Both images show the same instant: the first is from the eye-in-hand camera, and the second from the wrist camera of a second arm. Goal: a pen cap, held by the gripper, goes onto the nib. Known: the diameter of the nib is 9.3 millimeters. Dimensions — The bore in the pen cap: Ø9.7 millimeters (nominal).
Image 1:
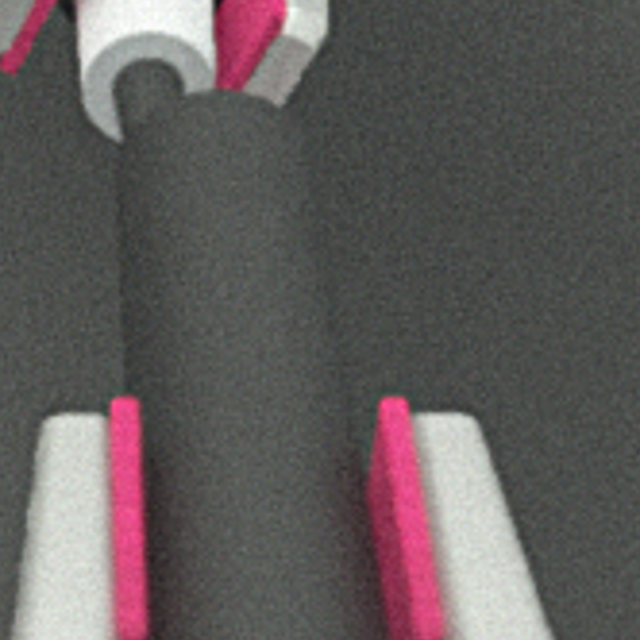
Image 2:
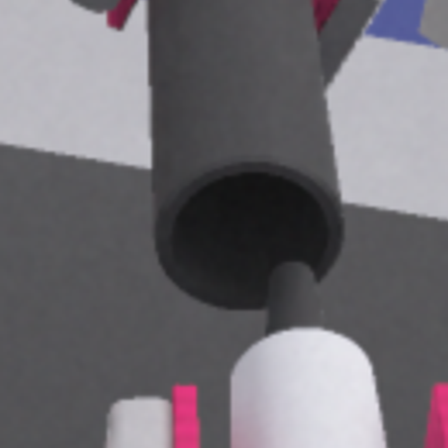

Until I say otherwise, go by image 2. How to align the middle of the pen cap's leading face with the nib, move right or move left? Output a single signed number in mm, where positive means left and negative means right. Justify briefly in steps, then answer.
Leading end at (249, 238), nib at (291, 279)
Gap along the axis ≈ 0.8 mm
Pushed straight on, it lands at (250, 246)
Its miss has a component of 38.6 px left
Scale that way ≈ 16.22 px/mm
Offset = 38.6 / 16.22 = 2.4 mm
Answer: -2.4
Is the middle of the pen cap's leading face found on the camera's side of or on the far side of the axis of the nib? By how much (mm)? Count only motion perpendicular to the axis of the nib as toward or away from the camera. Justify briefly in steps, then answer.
Image 2: leading end at (249, 238), nib at (291, 279)
Image 1: leading end at (213, 173), nib at (152, 181)
Let g be the gap along the axis, d the offset away from image 2's camera, and s the offset to the right in image 2
s ≈ -2.4 mm
In image 2 it looks 2.8 mm out along the axis: 0.61 g - 0.79 d - 0.01 s = 2.8
In image 1 it looks -0.3 mm out along the axis: 0.57 g + 0.66 d - 0.49 s = -0.3
Solving: g = 0.8 mm, d = -2.9 mm
Answer: Camera's side, 2.9 mm
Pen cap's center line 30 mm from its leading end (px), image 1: (250, 519)
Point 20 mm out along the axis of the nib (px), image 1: (163, 397)
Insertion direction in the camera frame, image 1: [0.02, -0.73, 0.69]
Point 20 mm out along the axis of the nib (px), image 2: (275, 104)
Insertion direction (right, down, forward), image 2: [-0.01, 0.71, -0.71]
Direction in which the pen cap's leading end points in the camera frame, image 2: [0.00, 0.71, -0.70]
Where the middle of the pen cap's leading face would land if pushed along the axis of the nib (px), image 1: (212, 165)
